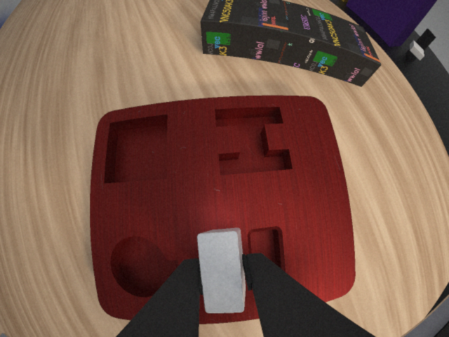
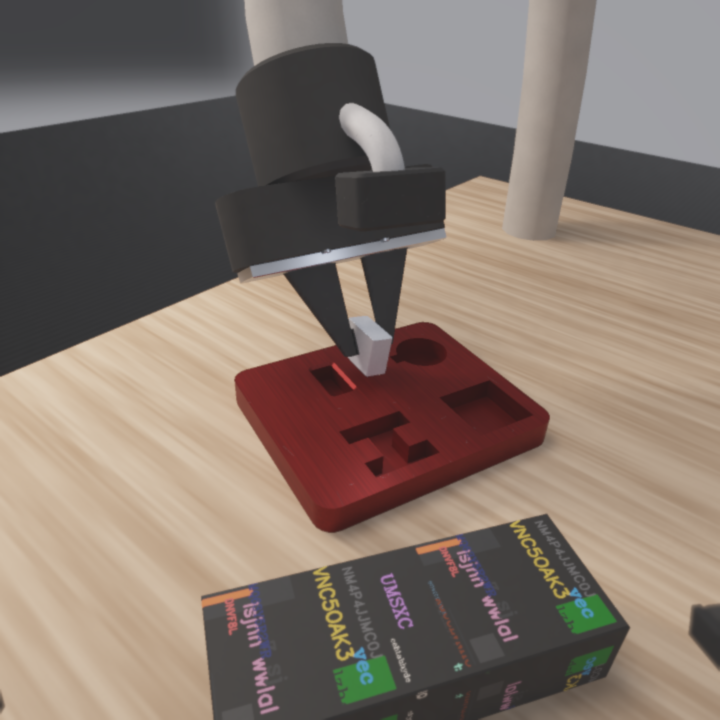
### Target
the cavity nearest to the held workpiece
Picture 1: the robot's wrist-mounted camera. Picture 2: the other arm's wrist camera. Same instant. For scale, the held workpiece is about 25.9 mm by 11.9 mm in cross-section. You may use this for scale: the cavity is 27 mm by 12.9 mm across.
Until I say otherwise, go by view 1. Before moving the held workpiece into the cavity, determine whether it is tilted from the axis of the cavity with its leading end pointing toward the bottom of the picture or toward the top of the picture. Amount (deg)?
1 degree up

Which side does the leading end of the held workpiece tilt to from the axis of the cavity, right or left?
right

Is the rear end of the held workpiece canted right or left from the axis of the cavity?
left

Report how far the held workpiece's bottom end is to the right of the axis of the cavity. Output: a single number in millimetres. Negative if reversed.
-17.6

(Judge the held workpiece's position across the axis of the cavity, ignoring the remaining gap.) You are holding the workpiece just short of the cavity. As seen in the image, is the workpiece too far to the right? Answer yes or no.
No

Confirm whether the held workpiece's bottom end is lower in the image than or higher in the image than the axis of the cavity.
higher
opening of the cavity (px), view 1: [267, 260]
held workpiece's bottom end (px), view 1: [228, 260]
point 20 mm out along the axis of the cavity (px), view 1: [280, 270]
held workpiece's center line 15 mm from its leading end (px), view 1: [223, 269]
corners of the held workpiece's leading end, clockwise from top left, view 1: [210, 229], [240, 227], [245, 289], [216, 290]
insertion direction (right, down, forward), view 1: [-0.03, 0.26, 0.96]
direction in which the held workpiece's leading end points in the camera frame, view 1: [0.12, 0.25, 0.96]
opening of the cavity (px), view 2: [331, 378]
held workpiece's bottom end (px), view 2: [363, 362]
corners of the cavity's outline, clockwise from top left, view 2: [310, 368], [331, 362], [354, 388], [332, 395]
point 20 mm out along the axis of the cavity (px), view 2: [332, 346]
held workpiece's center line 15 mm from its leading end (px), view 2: [368, 338]
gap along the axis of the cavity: 7.0 mm
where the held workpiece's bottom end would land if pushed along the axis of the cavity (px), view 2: [363, 373]
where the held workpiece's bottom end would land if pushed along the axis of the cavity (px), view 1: [227, 257]
